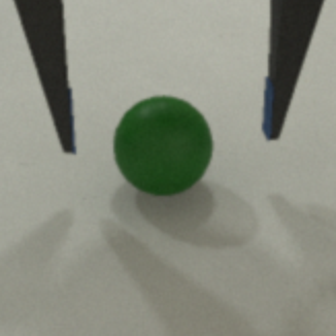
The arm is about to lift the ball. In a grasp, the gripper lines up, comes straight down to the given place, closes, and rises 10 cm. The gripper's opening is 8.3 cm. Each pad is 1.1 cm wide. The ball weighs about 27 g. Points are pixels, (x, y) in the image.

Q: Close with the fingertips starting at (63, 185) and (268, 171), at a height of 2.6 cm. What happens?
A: The fingers miss it, and close on air.
